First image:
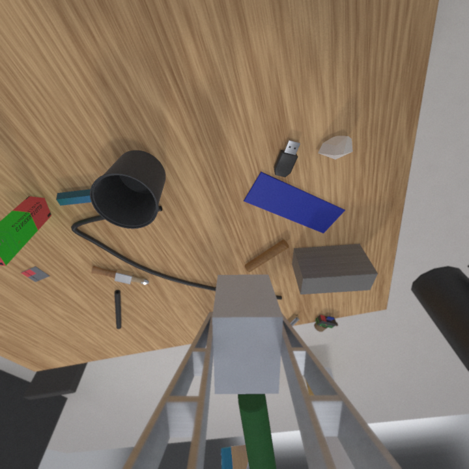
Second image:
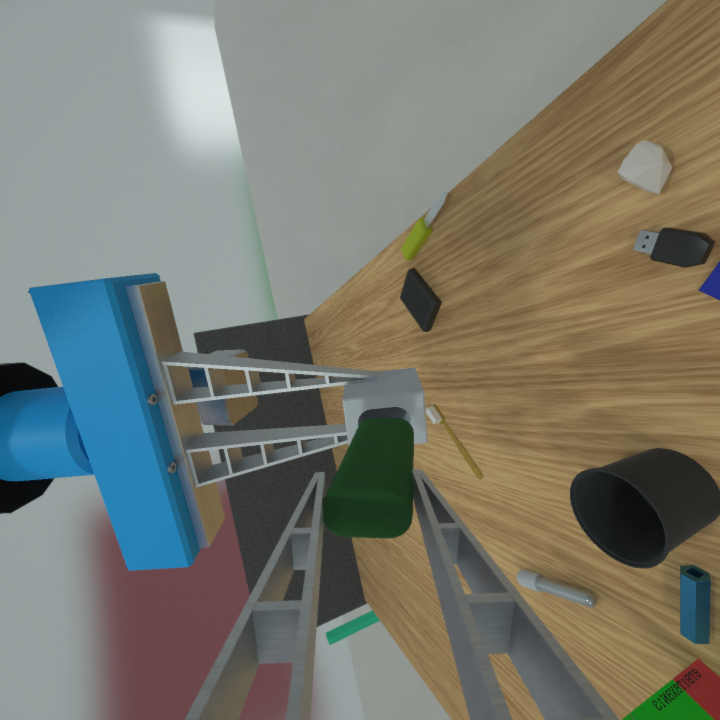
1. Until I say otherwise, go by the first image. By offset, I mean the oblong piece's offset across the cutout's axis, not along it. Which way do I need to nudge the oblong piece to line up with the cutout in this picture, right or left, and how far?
Left, 2.9 mm

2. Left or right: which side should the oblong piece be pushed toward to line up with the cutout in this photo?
left

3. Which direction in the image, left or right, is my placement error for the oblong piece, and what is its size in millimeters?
Right, 2.9 mm

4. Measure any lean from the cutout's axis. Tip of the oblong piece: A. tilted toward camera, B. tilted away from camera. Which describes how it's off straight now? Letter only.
B

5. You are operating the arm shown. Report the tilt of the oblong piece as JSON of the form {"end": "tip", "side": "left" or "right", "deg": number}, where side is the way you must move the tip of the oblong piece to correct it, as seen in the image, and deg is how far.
{"end": "tip", "side": "right", "deg": 9}

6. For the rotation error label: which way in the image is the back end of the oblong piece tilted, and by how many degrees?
Right, 9°

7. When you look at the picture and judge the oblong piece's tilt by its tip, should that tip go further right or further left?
The tip should go further right.
